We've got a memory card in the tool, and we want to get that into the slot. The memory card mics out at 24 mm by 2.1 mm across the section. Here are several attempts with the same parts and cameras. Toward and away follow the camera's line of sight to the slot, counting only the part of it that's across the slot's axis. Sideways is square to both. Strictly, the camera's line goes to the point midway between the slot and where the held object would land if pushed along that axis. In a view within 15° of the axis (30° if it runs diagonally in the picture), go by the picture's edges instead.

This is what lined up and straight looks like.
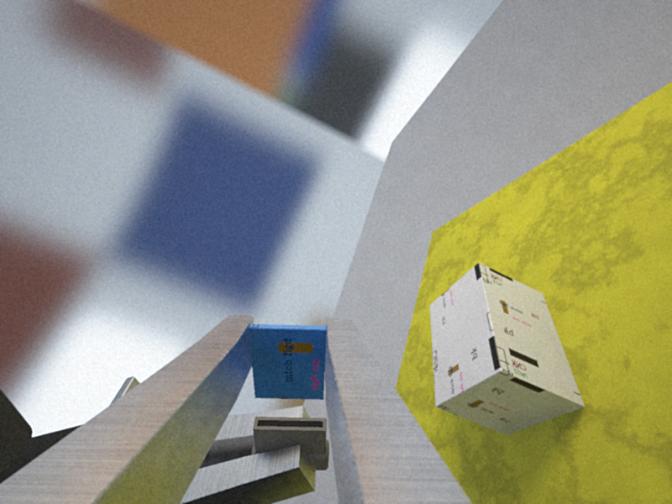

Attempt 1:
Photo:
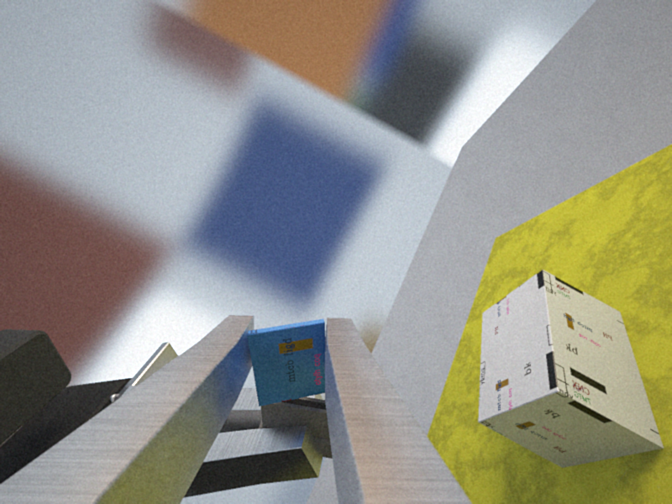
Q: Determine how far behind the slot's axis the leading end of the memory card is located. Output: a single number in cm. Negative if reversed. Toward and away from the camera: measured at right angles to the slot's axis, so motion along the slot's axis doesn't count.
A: 0.06
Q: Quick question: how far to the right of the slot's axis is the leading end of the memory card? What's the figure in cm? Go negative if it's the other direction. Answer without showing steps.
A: -0.19
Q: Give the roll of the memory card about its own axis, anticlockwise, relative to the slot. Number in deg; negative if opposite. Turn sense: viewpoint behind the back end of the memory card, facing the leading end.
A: 23.2
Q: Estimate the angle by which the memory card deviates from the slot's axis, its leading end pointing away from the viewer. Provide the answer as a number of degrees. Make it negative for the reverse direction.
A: -0.8
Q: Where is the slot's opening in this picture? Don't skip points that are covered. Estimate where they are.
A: (298, 401)

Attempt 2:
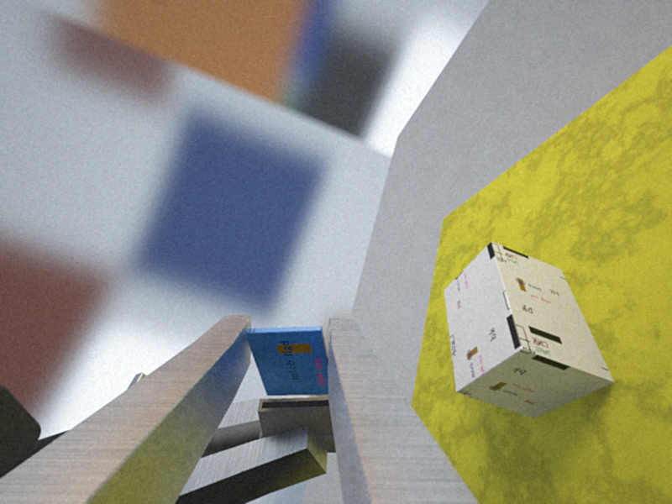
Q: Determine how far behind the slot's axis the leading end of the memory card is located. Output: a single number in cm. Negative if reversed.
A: 0.17
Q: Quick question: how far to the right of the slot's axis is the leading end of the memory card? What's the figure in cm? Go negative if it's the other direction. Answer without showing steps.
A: 0.19
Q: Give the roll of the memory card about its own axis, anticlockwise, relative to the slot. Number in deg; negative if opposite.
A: -4.7
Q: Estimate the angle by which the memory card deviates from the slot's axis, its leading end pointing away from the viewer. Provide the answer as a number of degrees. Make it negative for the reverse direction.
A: 3.6
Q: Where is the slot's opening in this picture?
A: (296, 404)

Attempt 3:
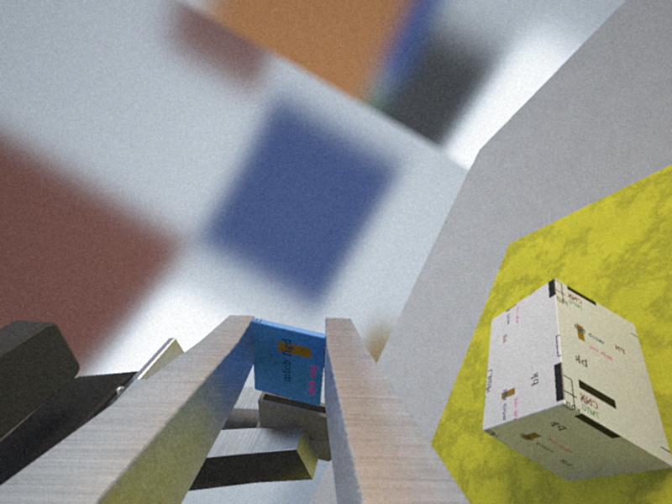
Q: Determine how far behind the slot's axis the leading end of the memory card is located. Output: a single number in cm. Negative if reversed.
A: 0.10
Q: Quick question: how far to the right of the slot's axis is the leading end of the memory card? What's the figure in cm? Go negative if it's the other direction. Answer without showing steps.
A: -0.29
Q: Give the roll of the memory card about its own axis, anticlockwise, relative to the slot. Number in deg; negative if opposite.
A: -0.9
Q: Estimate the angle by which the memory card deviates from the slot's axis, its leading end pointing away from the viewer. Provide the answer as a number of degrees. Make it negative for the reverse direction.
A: 1.5
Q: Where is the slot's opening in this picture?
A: (295, 403)

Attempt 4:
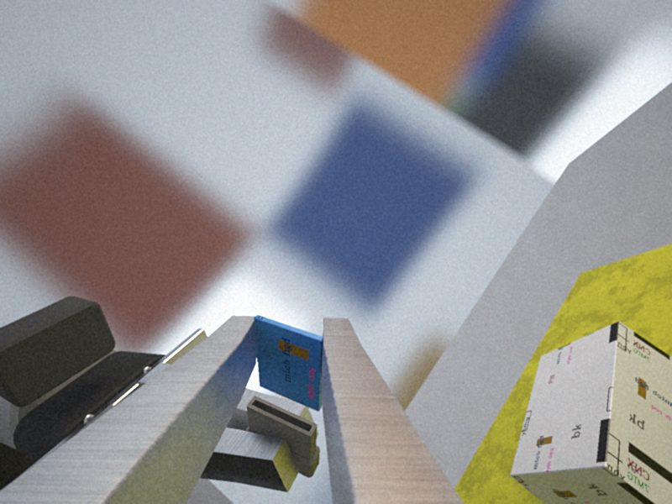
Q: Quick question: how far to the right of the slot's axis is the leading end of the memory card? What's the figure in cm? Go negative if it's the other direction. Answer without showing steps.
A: 0.31
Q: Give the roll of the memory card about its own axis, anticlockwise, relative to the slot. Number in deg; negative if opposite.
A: 0.4
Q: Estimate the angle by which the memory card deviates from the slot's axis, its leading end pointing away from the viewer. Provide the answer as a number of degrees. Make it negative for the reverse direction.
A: -0.3
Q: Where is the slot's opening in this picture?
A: (281, 414)

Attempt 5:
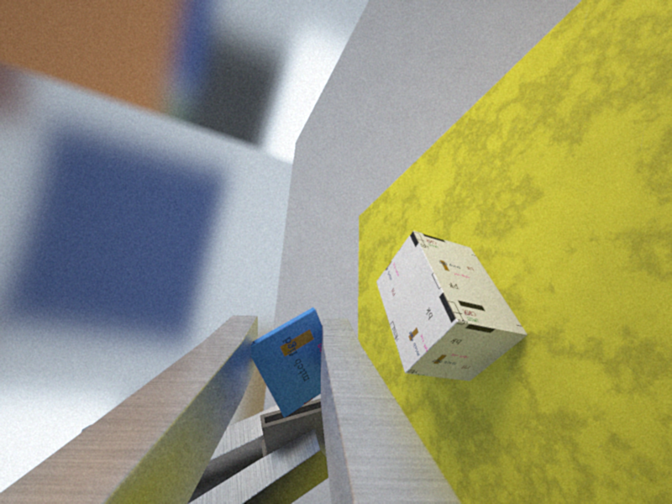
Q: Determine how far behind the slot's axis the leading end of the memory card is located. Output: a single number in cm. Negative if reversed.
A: 0.06
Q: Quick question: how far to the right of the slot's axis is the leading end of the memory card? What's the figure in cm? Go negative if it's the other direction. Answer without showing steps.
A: 0.56
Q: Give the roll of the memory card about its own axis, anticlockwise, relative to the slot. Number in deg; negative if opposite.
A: 11.2
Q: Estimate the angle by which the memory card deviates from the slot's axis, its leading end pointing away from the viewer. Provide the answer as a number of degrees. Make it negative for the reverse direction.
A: -3.6
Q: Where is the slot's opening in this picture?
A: (299, 410)

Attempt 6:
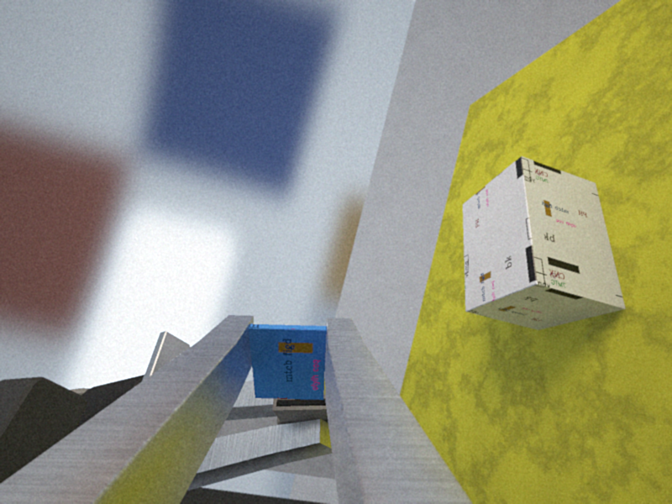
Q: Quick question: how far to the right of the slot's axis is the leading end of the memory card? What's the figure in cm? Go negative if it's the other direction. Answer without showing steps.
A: -0.51
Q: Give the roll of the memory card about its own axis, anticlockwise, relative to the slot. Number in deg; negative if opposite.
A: 1.4
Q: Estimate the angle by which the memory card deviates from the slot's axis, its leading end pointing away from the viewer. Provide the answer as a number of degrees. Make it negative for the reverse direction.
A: -14.4
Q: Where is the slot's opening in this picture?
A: (308, 402)

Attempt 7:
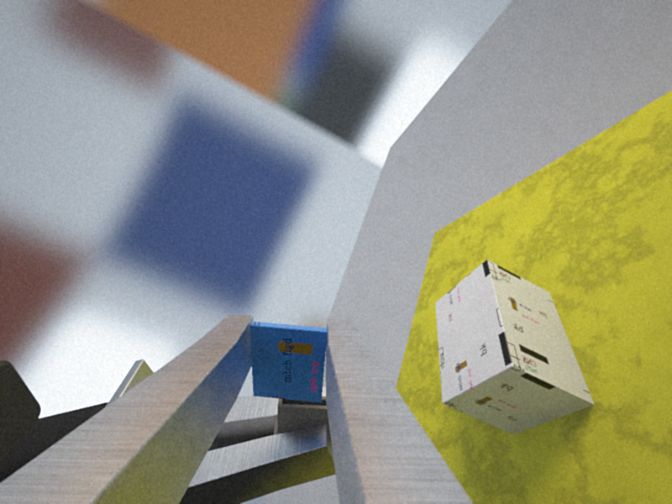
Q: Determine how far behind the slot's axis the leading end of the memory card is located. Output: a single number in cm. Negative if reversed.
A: -0.05
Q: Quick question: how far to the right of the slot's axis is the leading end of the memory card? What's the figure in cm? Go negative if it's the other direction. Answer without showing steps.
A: -1.01
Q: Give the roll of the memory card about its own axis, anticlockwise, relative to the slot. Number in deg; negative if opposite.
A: -3.7
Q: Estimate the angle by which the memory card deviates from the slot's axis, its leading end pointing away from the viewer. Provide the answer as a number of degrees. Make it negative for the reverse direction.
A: 0.0
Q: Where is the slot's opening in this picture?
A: (316, 402)
